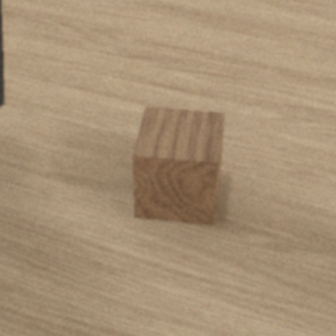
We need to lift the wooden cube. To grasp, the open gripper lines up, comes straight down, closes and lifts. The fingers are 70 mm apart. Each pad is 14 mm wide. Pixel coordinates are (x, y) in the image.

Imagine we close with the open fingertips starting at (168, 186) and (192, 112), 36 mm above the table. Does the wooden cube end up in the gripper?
Yes
